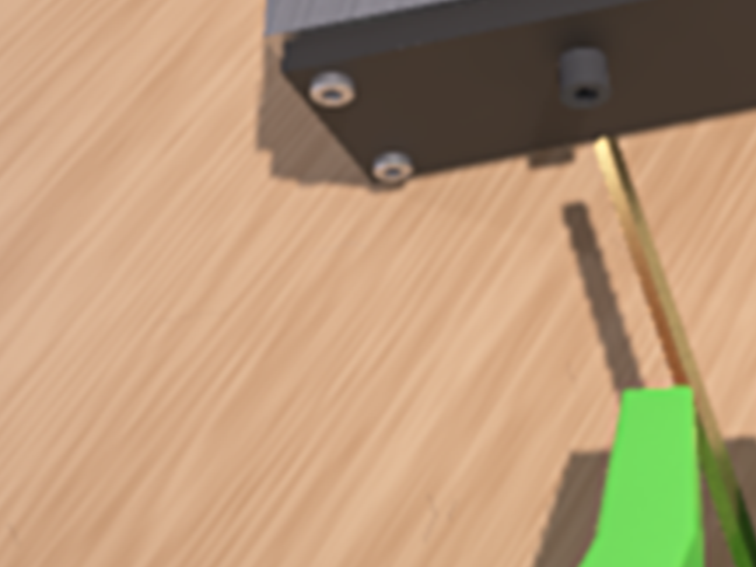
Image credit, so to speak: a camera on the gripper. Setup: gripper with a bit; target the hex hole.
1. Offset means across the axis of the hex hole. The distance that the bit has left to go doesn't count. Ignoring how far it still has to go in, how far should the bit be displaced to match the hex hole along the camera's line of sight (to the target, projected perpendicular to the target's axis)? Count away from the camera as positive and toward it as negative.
-2.3 mm
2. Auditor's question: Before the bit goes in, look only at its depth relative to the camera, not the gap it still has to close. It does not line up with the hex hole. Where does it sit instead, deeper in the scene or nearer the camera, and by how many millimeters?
Deeper in the scene, 2.3 mm
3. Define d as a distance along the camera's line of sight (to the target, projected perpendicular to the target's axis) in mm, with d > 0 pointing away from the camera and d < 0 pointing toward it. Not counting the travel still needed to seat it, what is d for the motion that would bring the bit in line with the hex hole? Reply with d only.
-2.3
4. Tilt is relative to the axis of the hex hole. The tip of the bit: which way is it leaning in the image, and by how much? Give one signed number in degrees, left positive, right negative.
10.4°
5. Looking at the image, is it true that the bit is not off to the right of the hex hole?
No
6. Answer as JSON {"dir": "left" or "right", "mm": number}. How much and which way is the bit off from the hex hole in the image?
{"dir": "right", "mm": 2.2}
